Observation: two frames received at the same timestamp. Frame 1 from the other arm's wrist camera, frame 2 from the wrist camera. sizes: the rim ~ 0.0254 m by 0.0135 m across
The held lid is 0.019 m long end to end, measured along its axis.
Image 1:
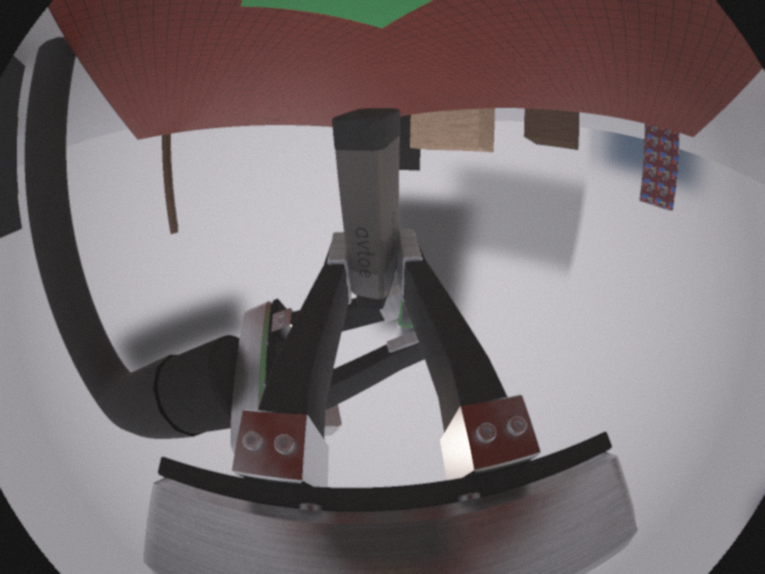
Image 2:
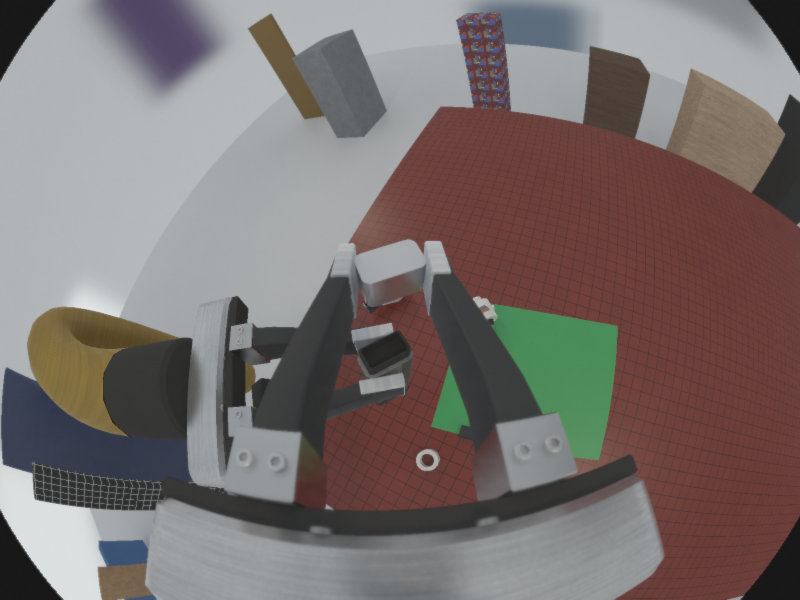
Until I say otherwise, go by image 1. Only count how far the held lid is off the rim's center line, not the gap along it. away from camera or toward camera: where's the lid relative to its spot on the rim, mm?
away from camera, 10 mm
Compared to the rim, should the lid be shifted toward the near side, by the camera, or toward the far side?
Toward the near side, 10 mm.
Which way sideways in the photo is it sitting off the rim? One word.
right
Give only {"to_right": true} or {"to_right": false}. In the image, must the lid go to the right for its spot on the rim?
{"to_right": false}
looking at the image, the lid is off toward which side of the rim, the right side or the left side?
the right side
